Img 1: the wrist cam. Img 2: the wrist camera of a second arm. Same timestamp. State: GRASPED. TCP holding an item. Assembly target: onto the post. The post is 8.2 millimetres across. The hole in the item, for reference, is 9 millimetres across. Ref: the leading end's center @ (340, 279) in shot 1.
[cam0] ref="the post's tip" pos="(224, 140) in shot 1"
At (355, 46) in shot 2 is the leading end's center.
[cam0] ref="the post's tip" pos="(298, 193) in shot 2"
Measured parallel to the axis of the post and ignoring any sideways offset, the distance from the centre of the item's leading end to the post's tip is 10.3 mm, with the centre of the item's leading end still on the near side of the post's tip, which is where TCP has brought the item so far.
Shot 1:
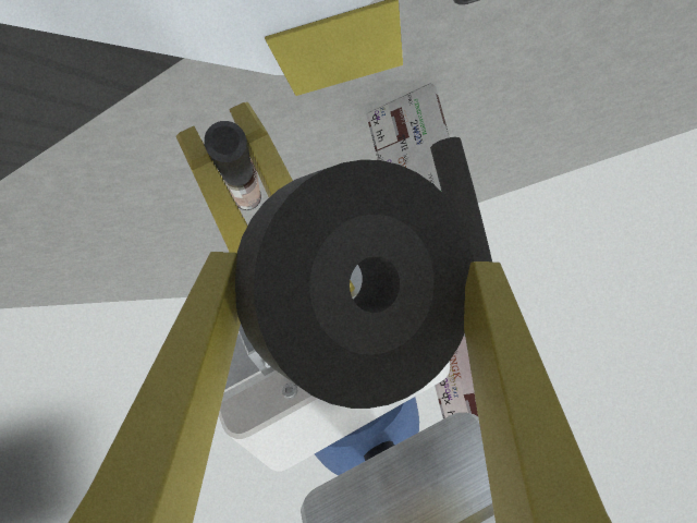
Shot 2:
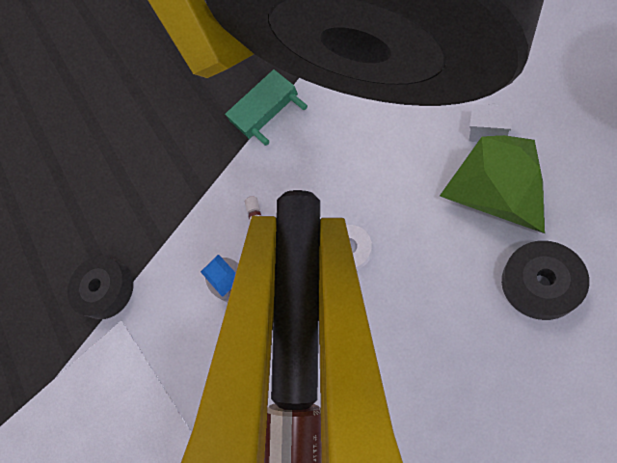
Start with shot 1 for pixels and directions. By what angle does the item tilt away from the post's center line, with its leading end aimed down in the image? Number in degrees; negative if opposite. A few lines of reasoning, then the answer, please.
Leading end at (340, 279)
10 mm back along its center line: (364, 283)
If it were straight, that would be at (347, 282)
The difference has a component of 1.1 px down in the image
At about 6.13 px/mm, that's 1.1 / 6.13 = 0.2 mm
Its tail end leans asin(0.2 / 10) = 1° that way, so its leading end points up in the image
Final answer: -1
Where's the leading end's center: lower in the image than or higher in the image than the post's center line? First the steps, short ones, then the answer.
Leading end at (340, 279), post at (224, 140)
Gap along the axis ≈ 10.3 mm
Pushed straight on, it lands at (333, 277)
Its miss has a component of 136.0 px down in the image
Scale that way ≈ 5.09 px/mm
Offset = 136.0 / 5.09 = 26.7 mm
Final answer: lower
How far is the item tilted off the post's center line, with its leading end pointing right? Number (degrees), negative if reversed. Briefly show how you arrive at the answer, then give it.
Leading end at (340, 279)
10 mm back along its center line: (364, 283)
If it were straight, that would be at (347, 282)
The difference has a component of 17.5 px right
At about 6.05 px/mm, that's 17.5 / 6.05 = 2.9 mm
Its tail end leans asin(2.9 / 10) = 17° that way, so its leading end points left
Final answer: -17
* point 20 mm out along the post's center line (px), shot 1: (214, 112)
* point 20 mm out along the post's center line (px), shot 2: (301, 93)
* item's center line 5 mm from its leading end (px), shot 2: (366, 7)
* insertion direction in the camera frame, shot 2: [-0.02, 0.99, -0.16]
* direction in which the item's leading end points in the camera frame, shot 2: [-0.27, 0.96, -0.02]
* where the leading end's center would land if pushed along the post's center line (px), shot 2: (355, 126)
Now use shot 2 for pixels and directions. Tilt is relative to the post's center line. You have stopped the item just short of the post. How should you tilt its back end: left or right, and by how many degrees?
Left, 15°
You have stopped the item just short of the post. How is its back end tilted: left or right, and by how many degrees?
Right, 15°
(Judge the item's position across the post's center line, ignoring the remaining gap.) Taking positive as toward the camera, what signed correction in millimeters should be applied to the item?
-33.1 mm
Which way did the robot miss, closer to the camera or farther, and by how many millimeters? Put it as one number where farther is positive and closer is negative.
-33.1 mm
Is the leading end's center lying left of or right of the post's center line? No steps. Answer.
right
